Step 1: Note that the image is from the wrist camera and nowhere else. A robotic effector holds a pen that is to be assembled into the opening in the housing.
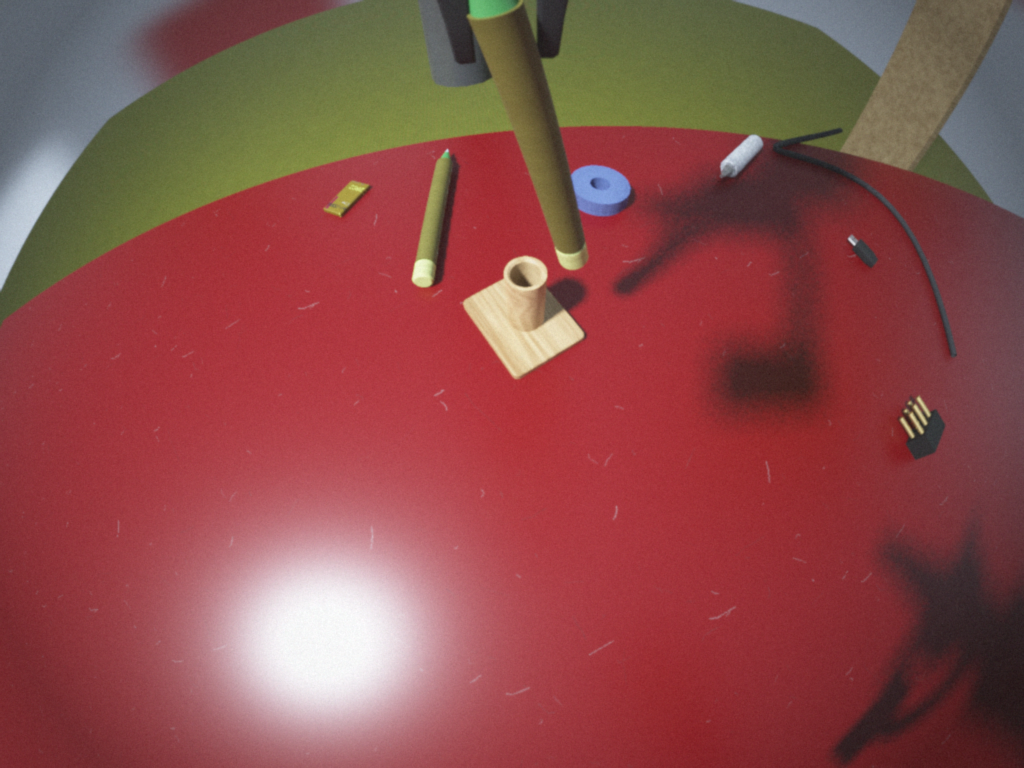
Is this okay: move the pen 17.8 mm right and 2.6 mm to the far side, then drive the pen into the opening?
Not yet. That move goes the wrong way. Tilt the pen's top 13° right and 9° to the far side, pivoting on its lower end. Shift the pen 17.8 mm left and 2.6 mm to the far side. Then slide it straight in.
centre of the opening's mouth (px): x=525, y=273
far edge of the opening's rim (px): x=526, y=260
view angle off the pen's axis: 32°
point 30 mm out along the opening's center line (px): x=525, y=219
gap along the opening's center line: 14.5 mm
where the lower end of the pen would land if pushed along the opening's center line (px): x=570, y=281
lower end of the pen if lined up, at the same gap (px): x=525, y=249
